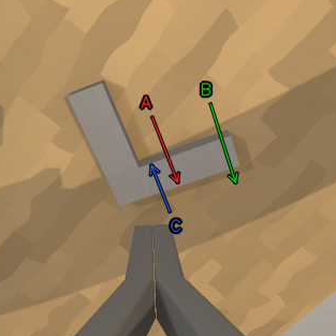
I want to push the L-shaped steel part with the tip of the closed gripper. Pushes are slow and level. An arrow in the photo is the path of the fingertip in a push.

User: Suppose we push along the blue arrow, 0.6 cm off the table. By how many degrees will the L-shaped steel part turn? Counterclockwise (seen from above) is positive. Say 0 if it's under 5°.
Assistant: 0
